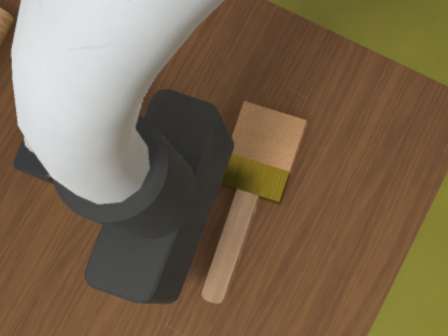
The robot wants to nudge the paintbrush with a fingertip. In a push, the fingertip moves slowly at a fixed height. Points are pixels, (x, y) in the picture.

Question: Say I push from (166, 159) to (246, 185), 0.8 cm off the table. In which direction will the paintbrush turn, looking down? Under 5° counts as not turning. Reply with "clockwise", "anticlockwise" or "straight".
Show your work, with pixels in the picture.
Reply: In the picture, it goes mostly right.
The center of mass is at (251, 186).
The push's line passes through the center of mass.
Pushing right, through the center of mass, slides it with almost no turn.
Answer: straight
